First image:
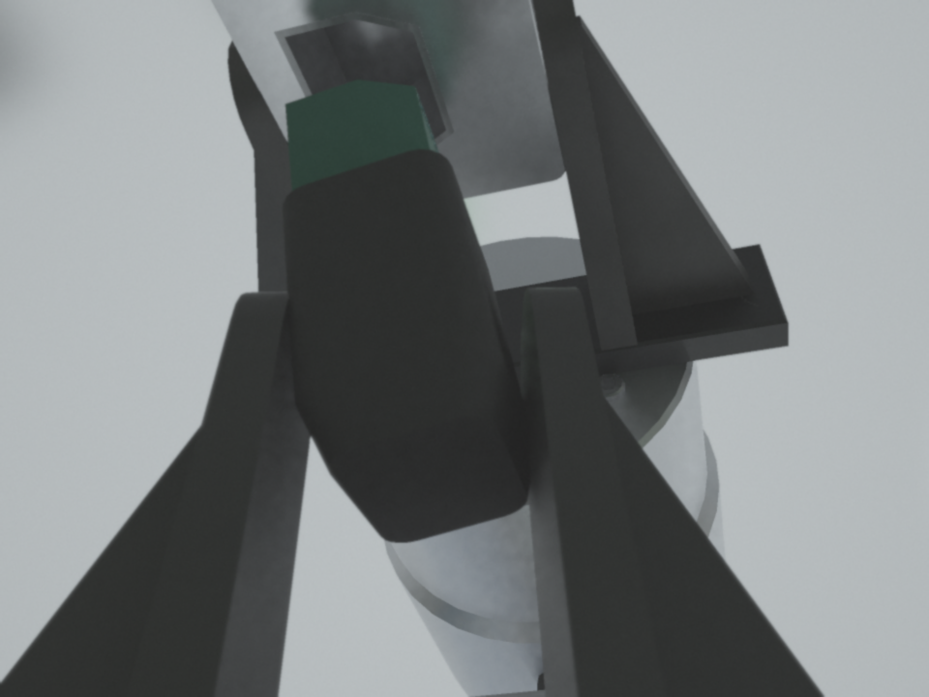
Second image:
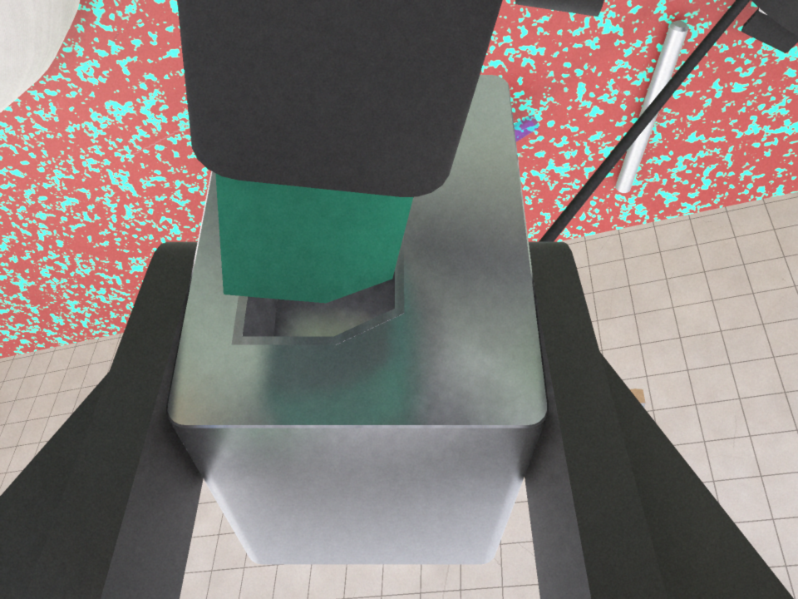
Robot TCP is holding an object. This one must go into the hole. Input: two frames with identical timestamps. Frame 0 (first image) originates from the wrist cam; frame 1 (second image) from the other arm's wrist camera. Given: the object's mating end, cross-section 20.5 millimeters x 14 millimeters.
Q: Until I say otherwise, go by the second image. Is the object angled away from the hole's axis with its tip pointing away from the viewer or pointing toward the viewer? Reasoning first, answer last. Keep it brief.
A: If it were straight, the object would be seen about 41° from end-on
It's seen about 40° from end-on
Its tail end leans 41 - 40 = 1° toward the viewer, so its tip points away from the viewer
Final answer: Away
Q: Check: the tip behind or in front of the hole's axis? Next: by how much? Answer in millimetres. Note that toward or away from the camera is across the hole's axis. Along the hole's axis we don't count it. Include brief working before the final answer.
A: The second image: tip at (316, 209), hole at (324, 248)
The first image: tip at (376, 152), hole at (374, 96)
Let g be the gap along the axis, d the offset away from the second image's camera, and s the offset to the right in the second image
s ≈ -0.3 mm
In the second image it looks 3.7 mm out along the axis: 0.62 g + 0.78 d = 3.7
In the first image it looks 6.3 mm out along the axis: 0.61 g - 0.68 d - 0.41 s = 6.3
Solving: g = 8.2 mm, d = -1.8 mm
Final answer: In front, 1.8 mm
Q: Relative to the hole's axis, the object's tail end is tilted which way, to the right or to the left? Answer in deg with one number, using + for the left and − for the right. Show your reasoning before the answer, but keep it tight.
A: Tip at (316, 209)
20 mm back along its center line: (335, 21)
If it were straight, that would be at (290, 17)
The difference has a component of 43.8 px to the right
At about 14.52 px/mm, that's 43.8 / 14.52 = 3.0 mm
Its tail end leans asin(3.0 / 20) = 9° that way, so its tip points to the left
Final answer: -9
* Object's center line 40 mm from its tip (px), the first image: (426, 438)
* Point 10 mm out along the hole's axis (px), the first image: (370, 151)
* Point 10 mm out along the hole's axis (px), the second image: (315, 180)
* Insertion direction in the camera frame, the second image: [0.00, 0.56, 0.83]
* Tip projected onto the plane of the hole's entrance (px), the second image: (323, 263)
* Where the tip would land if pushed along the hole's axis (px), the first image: (378, 108)
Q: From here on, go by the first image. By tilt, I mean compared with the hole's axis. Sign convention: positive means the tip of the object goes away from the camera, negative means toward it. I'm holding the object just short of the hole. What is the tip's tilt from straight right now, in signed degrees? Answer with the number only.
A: 3
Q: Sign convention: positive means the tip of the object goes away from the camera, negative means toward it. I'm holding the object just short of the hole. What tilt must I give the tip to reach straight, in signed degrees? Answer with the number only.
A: -3
